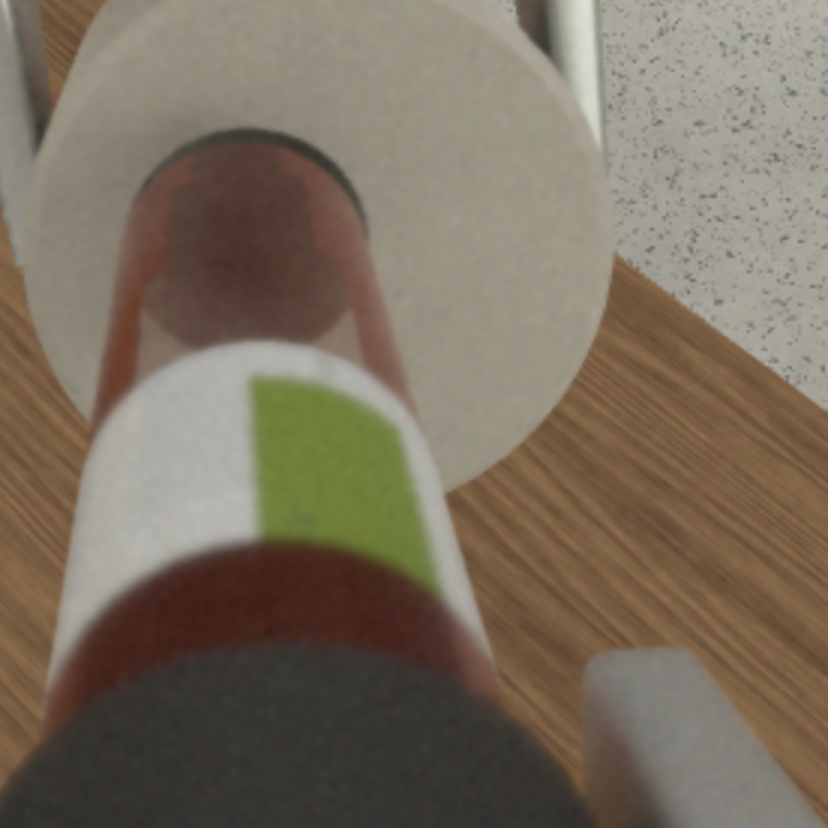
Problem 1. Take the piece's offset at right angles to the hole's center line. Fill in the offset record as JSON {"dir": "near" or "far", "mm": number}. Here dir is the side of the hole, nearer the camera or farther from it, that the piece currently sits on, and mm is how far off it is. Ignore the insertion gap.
{"dir": "near", "mm": 3}

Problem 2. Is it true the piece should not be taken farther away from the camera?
No

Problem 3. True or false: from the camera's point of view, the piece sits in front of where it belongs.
True
